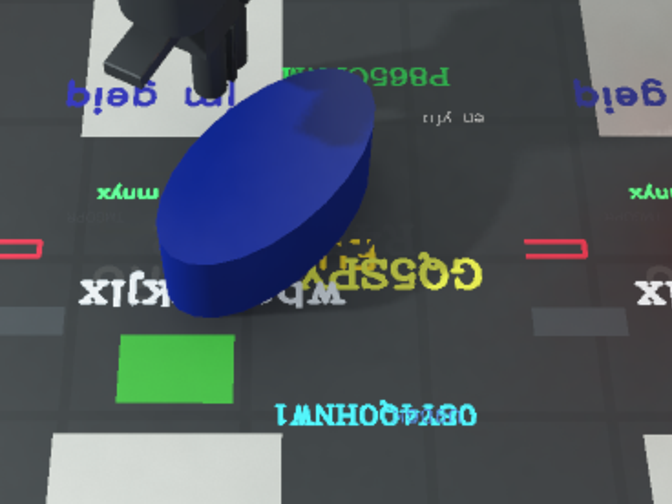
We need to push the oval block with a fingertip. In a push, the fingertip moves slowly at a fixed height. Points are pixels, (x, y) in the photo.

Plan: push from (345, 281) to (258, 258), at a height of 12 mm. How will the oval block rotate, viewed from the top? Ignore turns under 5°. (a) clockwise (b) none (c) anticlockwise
a

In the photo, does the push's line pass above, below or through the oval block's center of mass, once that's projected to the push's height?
Below it

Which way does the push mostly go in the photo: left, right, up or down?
left
